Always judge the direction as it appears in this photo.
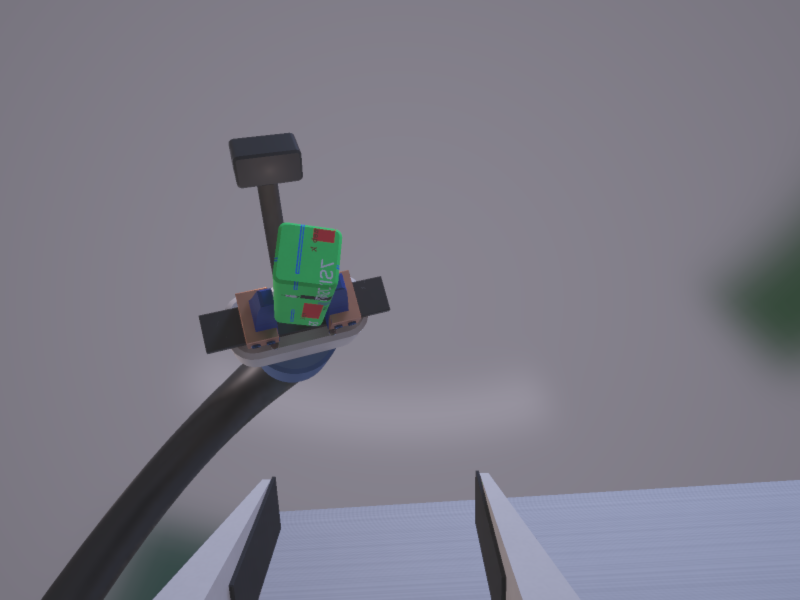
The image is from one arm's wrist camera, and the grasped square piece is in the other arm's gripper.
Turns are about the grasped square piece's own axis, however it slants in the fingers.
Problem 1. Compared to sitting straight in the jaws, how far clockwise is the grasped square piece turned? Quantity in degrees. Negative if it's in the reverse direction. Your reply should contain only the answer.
20
